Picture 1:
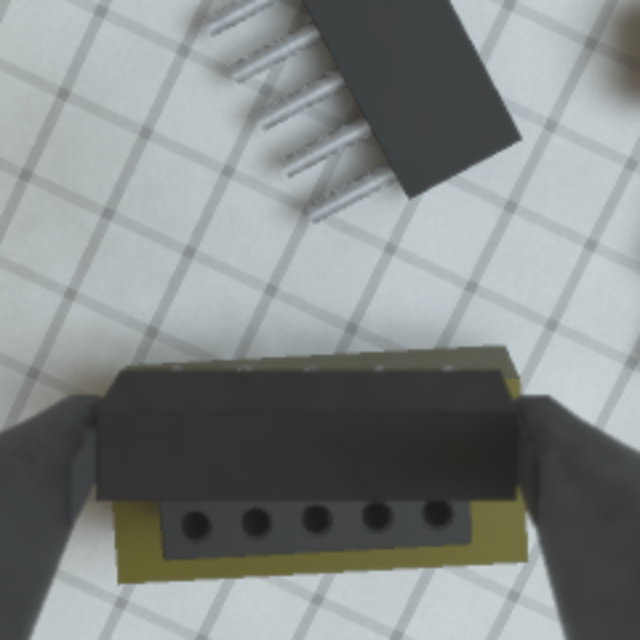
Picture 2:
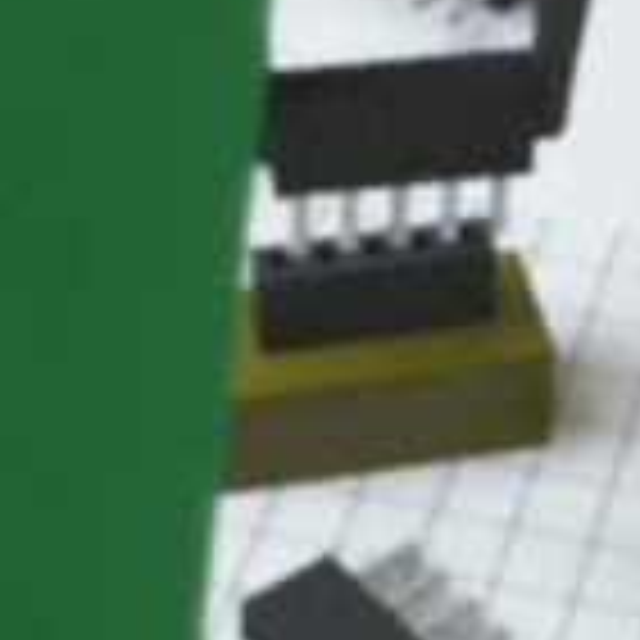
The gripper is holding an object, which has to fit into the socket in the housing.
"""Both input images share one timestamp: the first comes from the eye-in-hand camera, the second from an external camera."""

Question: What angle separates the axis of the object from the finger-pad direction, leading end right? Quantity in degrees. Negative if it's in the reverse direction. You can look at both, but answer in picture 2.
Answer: 0
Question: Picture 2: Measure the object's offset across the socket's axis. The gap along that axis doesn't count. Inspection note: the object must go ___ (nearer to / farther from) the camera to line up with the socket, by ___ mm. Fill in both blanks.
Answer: Farther from, 23.8 mm
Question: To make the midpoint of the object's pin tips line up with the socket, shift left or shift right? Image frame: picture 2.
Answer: Left
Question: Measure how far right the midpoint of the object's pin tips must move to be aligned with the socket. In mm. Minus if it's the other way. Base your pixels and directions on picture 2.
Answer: -4.1
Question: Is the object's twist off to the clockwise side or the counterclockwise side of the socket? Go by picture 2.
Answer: clockwise
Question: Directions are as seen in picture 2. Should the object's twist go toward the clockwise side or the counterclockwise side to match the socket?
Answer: counterclockwise
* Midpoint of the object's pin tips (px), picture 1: (313, 379)
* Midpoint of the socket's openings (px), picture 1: (315, 520)
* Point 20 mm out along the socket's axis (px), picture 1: (312, 571)
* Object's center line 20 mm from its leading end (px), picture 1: (309, 422)
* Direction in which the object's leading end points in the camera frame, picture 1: [0.00, -0.11, 0.99]
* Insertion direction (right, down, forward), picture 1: [0.00, -0.11, 0.99]
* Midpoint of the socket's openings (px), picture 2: (373, 246)
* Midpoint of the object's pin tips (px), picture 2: (398, 239)
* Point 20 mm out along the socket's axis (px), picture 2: (375, 156)
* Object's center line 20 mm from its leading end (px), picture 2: (401, 142)
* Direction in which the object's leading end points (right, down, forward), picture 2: [-0.05, 0.74, 0.67]
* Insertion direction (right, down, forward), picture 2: [-0.05, 0.74, 0.67]
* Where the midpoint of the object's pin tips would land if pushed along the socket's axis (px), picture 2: (396, 344)
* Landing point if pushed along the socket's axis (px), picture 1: (316, 339)
